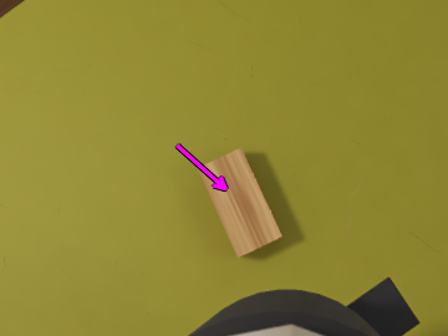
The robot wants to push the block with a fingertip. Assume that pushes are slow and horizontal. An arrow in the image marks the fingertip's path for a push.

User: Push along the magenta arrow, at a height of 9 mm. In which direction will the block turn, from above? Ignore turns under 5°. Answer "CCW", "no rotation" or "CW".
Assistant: no rotation
